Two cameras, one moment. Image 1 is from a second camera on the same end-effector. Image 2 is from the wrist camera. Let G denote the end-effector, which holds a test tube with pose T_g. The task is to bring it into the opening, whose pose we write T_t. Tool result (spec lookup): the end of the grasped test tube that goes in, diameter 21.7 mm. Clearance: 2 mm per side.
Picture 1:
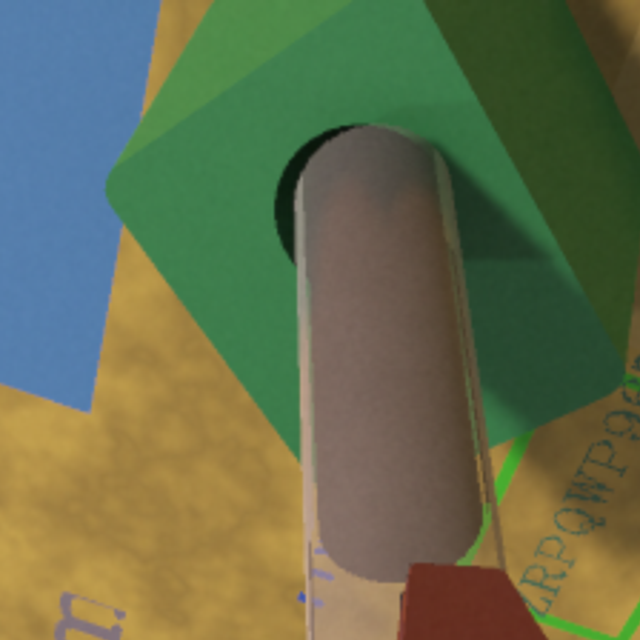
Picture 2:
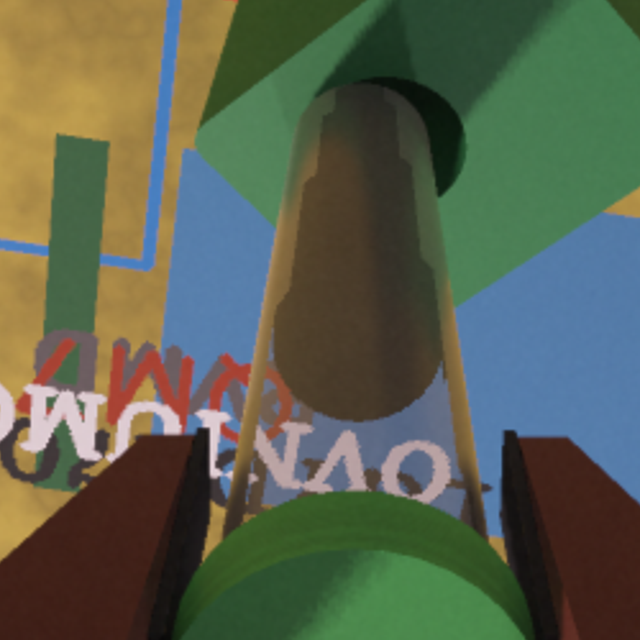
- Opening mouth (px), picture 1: (361, 216)
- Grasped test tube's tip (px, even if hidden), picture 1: (372, 197)
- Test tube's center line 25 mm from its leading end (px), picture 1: (381, 303)
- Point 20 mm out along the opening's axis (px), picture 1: (335, 288)
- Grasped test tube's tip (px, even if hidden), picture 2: (360, 147)
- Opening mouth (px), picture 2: (386, 147)
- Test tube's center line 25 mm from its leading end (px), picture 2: (359, 204)
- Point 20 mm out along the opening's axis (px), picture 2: (383, 218)
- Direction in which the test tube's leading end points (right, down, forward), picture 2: [-0.01, -0.21, 0.98]
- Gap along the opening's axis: 2 mm
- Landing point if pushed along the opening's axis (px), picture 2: (361, 139)
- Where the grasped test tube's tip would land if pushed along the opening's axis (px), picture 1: (375, 189)
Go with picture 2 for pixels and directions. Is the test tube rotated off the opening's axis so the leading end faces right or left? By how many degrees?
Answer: 1.6° left
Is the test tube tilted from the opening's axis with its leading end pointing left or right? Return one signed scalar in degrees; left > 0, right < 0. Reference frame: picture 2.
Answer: 1.6
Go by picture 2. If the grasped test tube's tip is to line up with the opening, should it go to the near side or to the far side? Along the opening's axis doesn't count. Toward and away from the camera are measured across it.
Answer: Far side
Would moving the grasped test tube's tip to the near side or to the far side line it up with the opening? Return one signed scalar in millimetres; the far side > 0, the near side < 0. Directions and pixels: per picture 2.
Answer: 1
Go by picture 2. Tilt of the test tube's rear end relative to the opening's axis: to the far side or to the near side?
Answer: Near side
